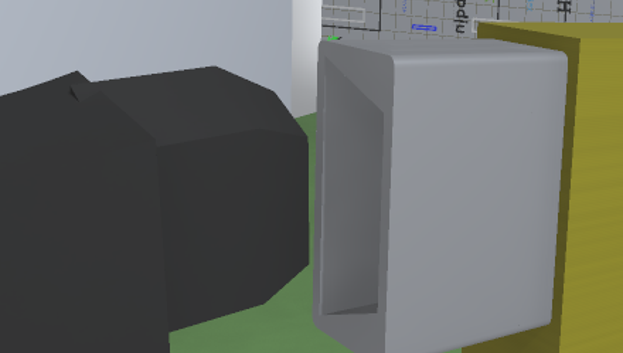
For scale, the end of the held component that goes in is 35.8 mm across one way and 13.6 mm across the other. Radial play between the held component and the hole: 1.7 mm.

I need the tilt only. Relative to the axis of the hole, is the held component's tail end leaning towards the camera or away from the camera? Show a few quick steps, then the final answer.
If it were straight, the held component would be seen about 64° from end-on
It's seen about 66° from end-on
Its tail end leans 66 - 64 = 2° away from the camera, so its leading end points towards the camera
So: Away
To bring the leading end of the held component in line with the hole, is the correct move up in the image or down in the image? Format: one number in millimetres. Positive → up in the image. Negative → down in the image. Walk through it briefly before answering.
Leading end at [292, 189], hole at [350, 201]
Gap along the axis ≈ 6.1 mm
Pushed straight in, it lands at [330, 184]
Its miss has a component of 19.1 px up in the image
Scale that way ≈ 6.78 px/mm
Offset = 19.1 / 6.78 = 2.8 mm
So: -2.8
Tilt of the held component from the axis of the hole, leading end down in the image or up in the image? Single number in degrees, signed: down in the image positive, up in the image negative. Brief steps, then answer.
Leading end at [292, 189]
30 mm back along its center line: [69, 239]
If it were straight, that would be at [67, 215]
The difference has a component of 24.1 px down in the image
At about 7.98 px/mm, that's 24.1 / 7.98 = 3.0 mm
Its tail end leans asin(3.0 / 30) = 6° that way, so its leading end points up in the image
So: -6
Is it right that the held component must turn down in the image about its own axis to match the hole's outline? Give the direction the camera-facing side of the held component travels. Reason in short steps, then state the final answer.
Across its leading end, its midline runs from [290, 103] to [293, 269]
Matched to the hole, that would run from [284, 100] to [299, 273]
So it's rolled about 9° down in the image
So: No
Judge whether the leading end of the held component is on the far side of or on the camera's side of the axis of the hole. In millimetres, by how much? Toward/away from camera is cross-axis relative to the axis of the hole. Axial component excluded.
5.5 mm to the far side
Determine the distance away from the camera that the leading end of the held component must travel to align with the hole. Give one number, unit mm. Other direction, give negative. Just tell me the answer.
-5.5
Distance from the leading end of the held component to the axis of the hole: 6.2 mm
